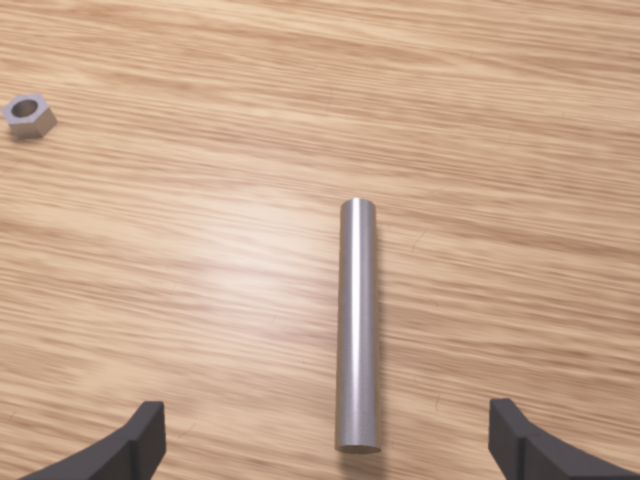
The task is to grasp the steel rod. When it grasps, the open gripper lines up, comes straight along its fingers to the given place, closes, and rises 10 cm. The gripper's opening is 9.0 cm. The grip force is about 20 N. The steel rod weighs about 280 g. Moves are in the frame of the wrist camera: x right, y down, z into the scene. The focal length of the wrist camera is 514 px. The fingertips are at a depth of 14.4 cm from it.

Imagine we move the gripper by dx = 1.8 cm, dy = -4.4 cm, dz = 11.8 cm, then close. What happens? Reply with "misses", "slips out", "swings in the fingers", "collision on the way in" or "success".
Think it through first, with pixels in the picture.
Open fingertips: (270, 256) and (446, 254)
Their height above the table: 1.0 cm
Way in: clear.
The fingers overlap it by 1.7 cm from their tips.
Width at the pads: 1.9 cm
Once gripped, the pads press on it head-on.
Weight: about 280 g
Center of mass: (358, 313)
The pads can hold that.
Answer: success
